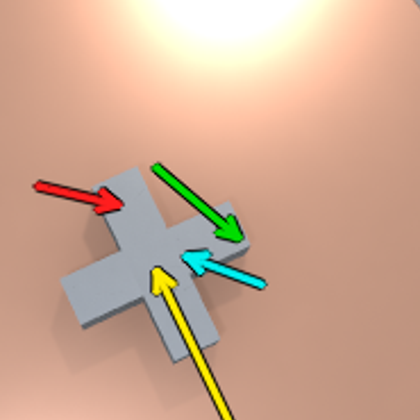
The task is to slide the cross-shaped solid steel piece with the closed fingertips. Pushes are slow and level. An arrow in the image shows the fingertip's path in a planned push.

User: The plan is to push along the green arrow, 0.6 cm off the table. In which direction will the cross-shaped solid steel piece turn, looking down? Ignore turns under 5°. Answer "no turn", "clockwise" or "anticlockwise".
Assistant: clockwise
